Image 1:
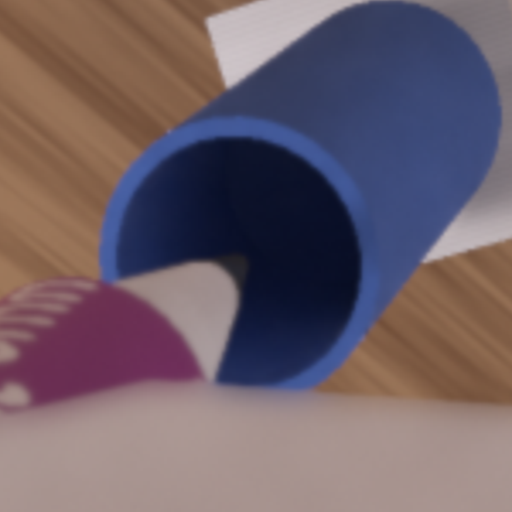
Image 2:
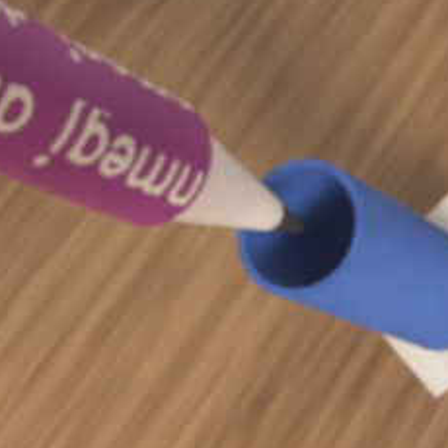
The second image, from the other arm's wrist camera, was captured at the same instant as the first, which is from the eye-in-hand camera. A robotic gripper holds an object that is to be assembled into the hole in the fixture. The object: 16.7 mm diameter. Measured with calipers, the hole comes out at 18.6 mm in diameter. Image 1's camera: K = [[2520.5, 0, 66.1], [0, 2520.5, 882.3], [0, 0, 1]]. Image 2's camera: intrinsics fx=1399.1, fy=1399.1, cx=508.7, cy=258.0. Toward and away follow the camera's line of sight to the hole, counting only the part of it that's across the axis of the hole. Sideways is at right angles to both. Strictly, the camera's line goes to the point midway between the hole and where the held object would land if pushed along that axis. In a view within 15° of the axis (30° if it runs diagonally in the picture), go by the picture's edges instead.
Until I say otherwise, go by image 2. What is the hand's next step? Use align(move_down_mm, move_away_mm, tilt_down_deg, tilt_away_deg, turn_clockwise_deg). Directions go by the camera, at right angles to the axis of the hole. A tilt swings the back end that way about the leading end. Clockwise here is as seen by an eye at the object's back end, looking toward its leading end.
align(0.0, 0.0, 0, 0, 0)
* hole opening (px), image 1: x=237, y=265
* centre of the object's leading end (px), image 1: x=236, y=265
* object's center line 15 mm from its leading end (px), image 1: x=181, y=317
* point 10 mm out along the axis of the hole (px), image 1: x=202, y=299
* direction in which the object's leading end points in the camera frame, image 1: [0.31, -0.44, 0.84]
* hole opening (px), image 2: x=299, y=227
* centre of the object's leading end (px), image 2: x=298, y=227
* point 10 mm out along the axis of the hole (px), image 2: x=265, y=212
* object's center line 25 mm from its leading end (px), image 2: x=208, y=186
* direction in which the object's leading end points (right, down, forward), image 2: [0.34, 0.20, 0.92]
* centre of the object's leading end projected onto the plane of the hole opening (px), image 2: x=299, y=227
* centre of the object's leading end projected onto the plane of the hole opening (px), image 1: x=237, y=265
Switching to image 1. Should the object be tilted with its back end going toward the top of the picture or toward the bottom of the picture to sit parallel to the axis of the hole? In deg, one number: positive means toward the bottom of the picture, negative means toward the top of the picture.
0.1
